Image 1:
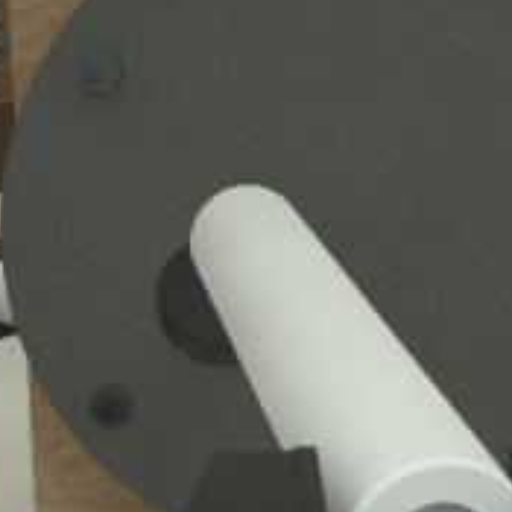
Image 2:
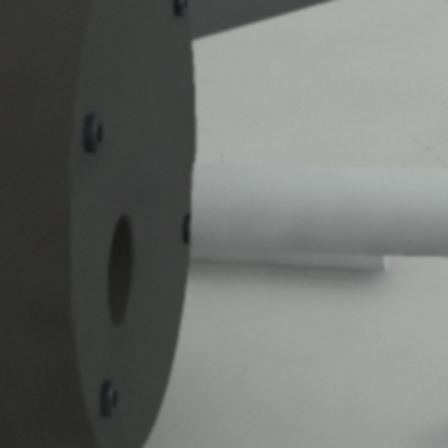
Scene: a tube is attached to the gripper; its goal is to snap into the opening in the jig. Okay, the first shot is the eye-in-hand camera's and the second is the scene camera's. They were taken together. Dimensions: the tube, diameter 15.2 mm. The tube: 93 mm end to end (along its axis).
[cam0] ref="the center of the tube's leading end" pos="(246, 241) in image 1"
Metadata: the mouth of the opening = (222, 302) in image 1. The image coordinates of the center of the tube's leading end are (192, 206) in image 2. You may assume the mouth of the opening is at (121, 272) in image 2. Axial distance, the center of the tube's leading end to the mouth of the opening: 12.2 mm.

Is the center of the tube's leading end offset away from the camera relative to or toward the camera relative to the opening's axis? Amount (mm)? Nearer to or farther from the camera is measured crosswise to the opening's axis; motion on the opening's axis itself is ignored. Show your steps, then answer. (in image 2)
Image 2: tip at (192, 206), opening at (121, 272)
Image 1: tip at (246, 241), opening at (222, 302)
Let g be the gap along the axis, d the offset away from image 2's camera, and s the offset downward in image 2
s ≈ -11.9 mm
In image 2 it looks 11.4 mm out along the axis: 0.97 g + 0.22 d = 11.4
In image 1 it looks 2.9 mm across the axis (right is positive): 0.92 d - 0.39 s = 2.9
Solving: g = 12.2 mm, d = -1.9 mm
Answer: Toward, 1.9 mm
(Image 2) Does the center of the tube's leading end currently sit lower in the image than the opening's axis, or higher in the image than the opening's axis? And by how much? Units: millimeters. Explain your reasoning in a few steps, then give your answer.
Tip at (192, 206), opening at (121, 272)
Gap along the axis ≈ 12.2 mm
Pushed straight in, it lands at (122, 203)
Its miss has a component of 68.8 px up in the image
Scale that way ≈ 5.77 px/mm
Offset = 68.8 / 5.77 = 11.9 mm
Answer: Higher, 11.9 mm
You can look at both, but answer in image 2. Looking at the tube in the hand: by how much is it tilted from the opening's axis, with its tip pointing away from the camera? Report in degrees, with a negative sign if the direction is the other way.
-9
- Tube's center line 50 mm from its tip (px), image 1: (323, 365)
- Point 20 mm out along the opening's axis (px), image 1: (221, 340)
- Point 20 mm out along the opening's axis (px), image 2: (235, 277)
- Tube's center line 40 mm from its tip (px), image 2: (423, 213)
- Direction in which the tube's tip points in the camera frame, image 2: [-0.99, -0.03, -0.11]
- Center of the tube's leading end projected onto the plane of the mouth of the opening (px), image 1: (245, 223)
